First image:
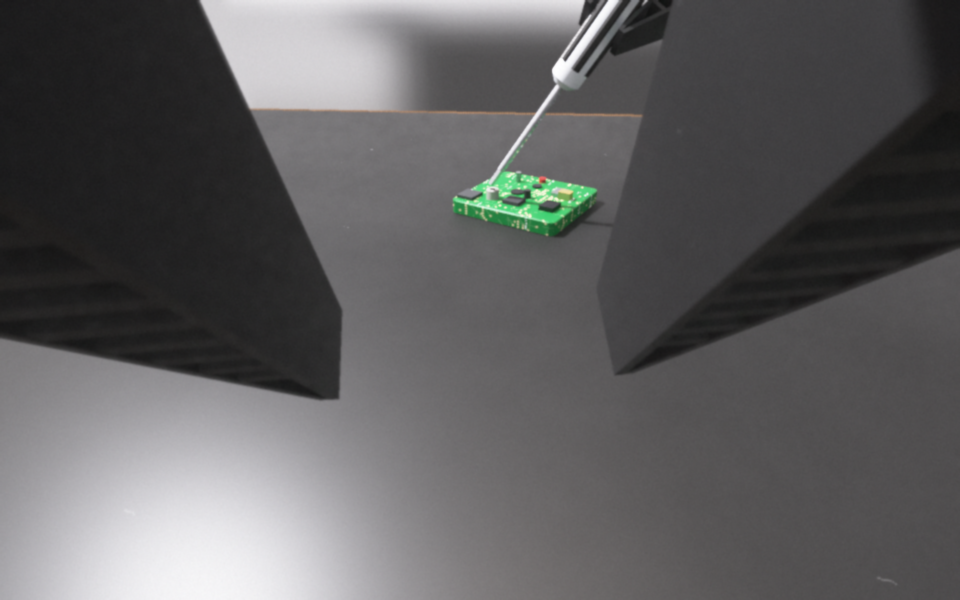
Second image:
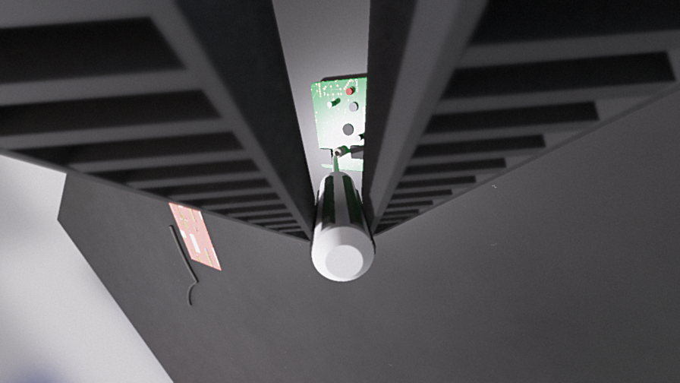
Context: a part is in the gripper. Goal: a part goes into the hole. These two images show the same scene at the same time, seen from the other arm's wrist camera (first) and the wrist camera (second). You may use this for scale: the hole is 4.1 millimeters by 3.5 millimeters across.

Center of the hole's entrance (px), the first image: (492,188)
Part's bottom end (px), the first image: (491,183)
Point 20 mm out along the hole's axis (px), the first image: (493,151)
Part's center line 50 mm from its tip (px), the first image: (546,106)
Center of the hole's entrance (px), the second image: (337,153)
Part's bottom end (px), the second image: (334,157)
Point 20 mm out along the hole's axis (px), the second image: (319,162)
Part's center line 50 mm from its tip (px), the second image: (336,178)
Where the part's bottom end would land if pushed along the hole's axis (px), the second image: (337,156)
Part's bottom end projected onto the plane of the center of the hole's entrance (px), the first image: (491,189)
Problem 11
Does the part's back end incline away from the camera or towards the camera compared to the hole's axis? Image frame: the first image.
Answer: Towards
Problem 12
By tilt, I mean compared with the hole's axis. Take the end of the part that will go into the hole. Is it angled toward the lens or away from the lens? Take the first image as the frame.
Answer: Away from the lens
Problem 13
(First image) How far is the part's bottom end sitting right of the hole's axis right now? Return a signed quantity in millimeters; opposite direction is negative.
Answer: -1
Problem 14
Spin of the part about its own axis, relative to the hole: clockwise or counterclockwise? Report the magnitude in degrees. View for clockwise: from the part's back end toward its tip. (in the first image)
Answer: Hard to tell from this view: somewhere between 3° clockwise and 40° counterclockwise. A closer look or another angle would help.
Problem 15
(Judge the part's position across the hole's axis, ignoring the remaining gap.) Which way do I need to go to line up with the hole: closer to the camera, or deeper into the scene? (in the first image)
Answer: Deeper into the scene.
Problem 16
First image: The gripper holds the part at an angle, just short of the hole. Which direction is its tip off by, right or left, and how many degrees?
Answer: Left, 31 degrees
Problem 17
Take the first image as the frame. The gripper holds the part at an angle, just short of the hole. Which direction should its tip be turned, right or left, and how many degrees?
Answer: Right, 31 degrees
